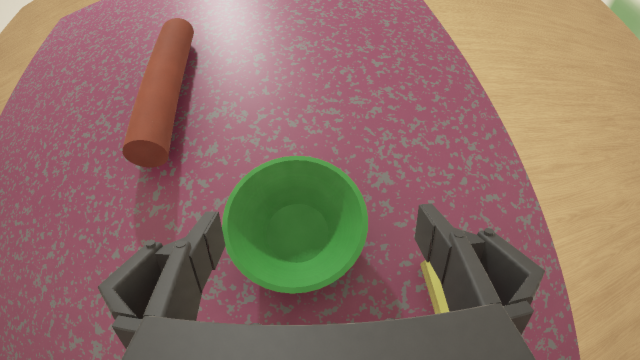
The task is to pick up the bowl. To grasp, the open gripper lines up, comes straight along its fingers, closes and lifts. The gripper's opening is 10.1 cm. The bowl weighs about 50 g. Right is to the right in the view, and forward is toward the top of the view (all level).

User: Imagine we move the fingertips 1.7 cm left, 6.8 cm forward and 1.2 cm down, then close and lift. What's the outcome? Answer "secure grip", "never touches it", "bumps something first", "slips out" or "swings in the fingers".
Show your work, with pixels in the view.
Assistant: Open fingertips: [219, 137] and [371, 131]
Their height above the table: 4.8 cm
Way in: clear.
Between the pads: nothing. They close 1.2 cm to the side of it.
Answer: never touches it

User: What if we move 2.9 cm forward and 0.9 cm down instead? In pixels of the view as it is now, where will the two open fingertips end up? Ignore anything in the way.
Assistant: [233, 186] and [406, 180]

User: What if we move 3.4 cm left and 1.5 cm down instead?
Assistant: [177, 235] and [349, 232]

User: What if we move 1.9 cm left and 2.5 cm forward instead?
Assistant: [197, 185] and [377, 179]

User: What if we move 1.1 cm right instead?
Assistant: [241, 229] and [435, 221]
